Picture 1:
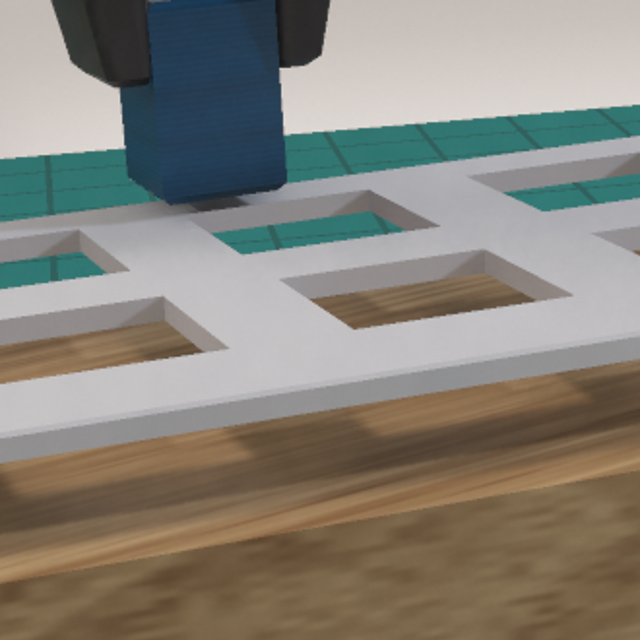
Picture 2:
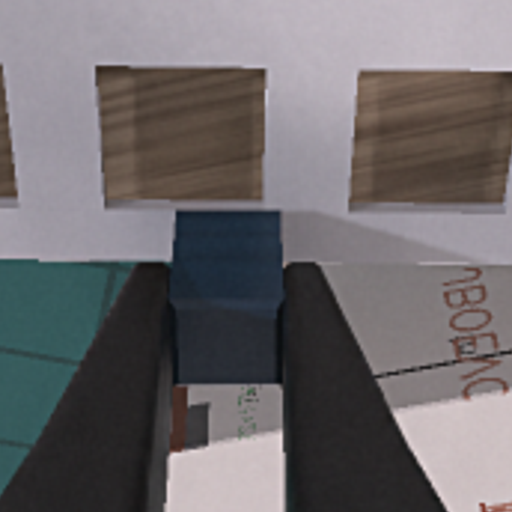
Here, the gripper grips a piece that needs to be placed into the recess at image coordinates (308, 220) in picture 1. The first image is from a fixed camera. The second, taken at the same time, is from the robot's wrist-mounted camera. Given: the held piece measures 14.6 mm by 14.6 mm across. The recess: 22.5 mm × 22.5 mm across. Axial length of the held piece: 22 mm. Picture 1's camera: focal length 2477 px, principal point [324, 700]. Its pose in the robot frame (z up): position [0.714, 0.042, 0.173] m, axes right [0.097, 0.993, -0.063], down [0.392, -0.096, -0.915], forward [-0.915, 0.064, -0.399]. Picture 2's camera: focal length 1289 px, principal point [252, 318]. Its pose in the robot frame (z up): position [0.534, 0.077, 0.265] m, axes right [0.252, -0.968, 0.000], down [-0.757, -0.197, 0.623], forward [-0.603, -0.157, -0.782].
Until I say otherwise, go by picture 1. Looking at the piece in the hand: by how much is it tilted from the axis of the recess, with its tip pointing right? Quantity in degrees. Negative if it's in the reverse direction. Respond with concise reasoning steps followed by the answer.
Tip at [207, 187]
20 mm back along its center line: [192, 9]
If it were straight, that would be at [192, 9]
The difference has a component of 0.0 px right
At about 8.95 px/mm, that's 0.0 / 8.95 = 0.0 mm
Its back end leans asin(0.0 / 20) = 0° that way
=> 0

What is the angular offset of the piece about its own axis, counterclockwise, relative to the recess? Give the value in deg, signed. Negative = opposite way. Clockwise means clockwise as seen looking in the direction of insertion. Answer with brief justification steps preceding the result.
Across its tip, its midline runs from [154, 195] to [259, 180]
Matched to the recess, that would run from [153, 195] to [259, 180]
So it's rolled about 1° counterclockwise
=> +1

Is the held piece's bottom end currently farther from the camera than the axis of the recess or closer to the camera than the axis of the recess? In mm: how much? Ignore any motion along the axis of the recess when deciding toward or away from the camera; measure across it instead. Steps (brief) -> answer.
Picture 1: tip at [207, 187], recess at [308, 220]
Picture 2: tip at [229, 248], recess at [182, 141]
Let g be the gap along the axis, d the offset away from picture 1's camera, and s the offset to the right in picture 1
s ≈ -11.1 mm
In picture 1 it looks 4.4 mm out along the axis: 0.98 g + 0.22 d = 4.4
In picture 2 it looks 14.6 mm out along the axis: 0.51 g + 0.84 d - 0.18 s = 14.6
Solving: g = 1.3 mm, d = 14.2 mm
=> 14.2 mm farther
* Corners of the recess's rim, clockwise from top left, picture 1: [181, 215], [368, 189], [440, 226], [241, 255]
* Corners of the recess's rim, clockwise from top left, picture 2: [94, 65], [266, 68], [263, 211], [104, 209]
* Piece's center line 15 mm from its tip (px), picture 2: [227, 313]
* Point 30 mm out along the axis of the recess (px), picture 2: [171, 272]
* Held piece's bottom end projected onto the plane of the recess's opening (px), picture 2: [229, 243]
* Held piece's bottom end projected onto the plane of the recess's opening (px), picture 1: [208, 200]

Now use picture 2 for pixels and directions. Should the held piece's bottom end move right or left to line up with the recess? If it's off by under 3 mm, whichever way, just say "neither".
Left

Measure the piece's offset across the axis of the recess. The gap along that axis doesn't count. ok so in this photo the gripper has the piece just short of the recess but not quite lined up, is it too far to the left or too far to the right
too far to the right
